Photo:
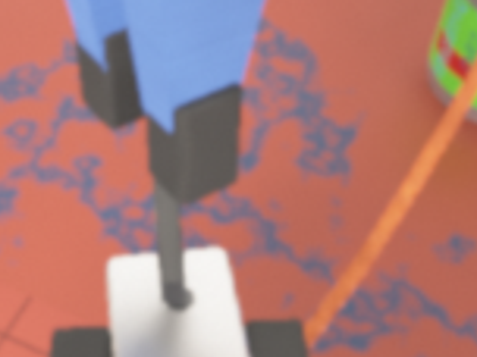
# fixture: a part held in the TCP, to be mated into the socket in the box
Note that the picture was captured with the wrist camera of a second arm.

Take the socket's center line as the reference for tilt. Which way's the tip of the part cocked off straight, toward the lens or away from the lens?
Toward
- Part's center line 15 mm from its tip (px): (166, 207)
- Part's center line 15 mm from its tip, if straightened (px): (172, 228)
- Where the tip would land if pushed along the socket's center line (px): (173, 301)
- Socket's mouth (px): (179, 298)
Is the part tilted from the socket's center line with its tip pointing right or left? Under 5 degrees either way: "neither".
neither
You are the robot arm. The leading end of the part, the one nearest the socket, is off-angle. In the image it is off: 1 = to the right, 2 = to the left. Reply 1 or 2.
1
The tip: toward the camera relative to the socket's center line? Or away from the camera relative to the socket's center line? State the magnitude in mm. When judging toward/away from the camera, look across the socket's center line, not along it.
Toward, 0.6 mm
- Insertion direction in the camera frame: [0.00, 0.67, 0.74]
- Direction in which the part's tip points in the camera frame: [0.06, 0.88, 0.47]
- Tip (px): (173, 298)
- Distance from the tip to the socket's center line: 1.1 mm
